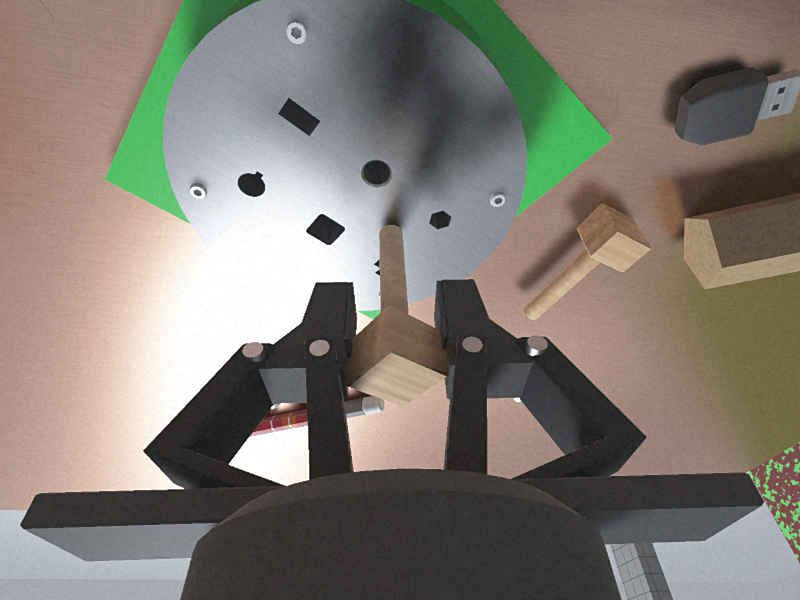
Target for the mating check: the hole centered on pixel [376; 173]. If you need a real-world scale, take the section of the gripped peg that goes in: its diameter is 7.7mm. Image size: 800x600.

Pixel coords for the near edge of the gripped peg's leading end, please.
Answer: [391, 224]
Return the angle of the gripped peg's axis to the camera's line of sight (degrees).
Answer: 38°
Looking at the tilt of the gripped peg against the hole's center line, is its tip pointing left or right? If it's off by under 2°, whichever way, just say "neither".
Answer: neither
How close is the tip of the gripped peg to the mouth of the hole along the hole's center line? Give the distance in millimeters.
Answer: 2.1 mm
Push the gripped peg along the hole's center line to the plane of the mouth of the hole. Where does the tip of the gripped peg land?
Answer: [390, 230]
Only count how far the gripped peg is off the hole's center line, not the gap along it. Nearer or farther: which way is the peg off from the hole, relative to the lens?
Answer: Farther
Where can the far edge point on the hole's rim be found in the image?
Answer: [376, 185]
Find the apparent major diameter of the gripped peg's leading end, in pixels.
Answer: 24 px
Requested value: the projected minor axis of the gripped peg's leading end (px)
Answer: 19 px
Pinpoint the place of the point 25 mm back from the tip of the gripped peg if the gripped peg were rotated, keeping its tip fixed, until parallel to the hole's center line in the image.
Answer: [391, 288]
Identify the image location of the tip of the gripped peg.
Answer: [390, 234]
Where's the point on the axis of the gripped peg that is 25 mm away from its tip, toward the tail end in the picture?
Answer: [393, 288]
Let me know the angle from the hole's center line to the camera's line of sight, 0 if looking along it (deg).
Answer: 31°
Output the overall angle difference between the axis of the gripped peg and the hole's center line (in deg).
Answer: 1°
